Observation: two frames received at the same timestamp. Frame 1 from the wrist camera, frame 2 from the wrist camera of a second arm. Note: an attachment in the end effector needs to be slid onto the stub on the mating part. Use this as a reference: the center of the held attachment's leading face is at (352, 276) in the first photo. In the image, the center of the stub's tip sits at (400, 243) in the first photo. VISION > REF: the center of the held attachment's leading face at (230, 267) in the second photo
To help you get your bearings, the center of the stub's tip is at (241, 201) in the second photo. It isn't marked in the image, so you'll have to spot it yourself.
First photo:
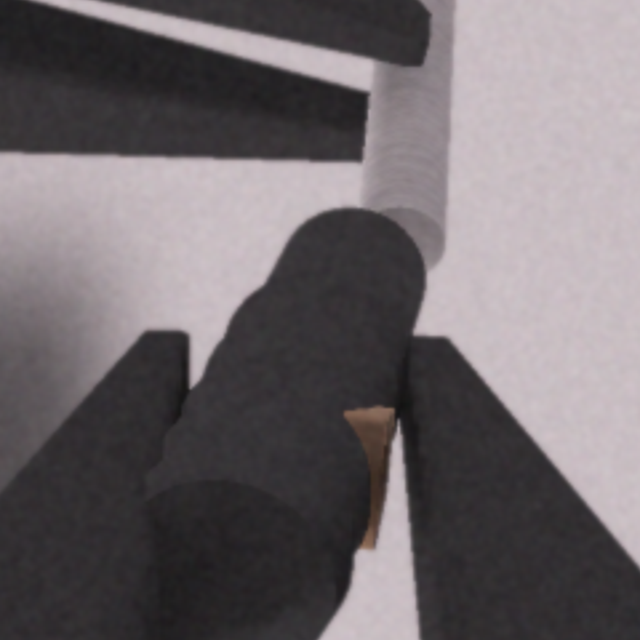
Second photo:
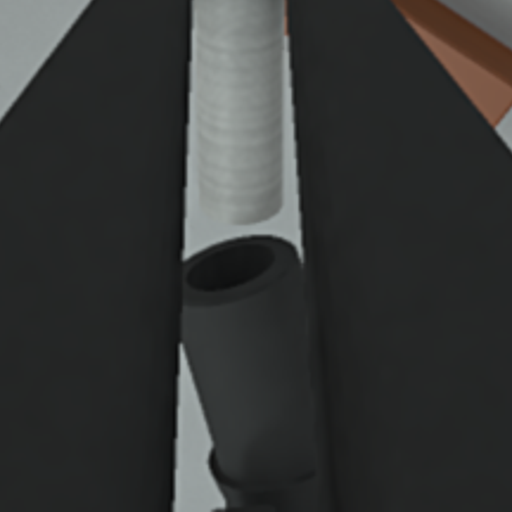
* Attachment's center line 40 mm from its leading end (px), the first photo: (240, 541)
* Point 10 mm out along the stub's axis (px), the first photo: (394, 328)
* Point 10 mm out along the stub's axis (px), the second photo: (242, 304)
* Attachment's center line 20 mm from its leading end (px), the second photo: (295, 484)
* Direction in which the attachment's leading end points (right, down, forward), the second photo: [-0.26, -0.94, -0.21]
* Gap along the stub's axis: 4.0 mm
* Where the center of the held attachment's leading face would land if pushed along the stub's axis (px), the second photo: (230, 223)
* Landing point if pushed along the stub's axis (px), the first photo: (356, 243)
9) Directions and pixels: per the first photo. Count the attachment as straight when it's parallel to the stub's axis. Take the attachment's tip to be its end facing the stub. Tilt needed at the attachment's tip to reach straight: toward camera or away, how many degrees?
Toward, 16°
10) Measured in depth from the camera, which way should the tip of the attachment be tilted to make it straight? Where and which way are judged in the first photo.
Toward the camera
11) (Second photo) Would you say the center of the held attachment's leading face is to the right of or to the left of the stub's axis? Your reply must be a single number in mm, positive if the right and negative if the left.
-0.9
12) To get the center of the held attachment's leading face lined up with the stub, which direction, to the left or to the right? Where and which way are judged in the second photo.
Right
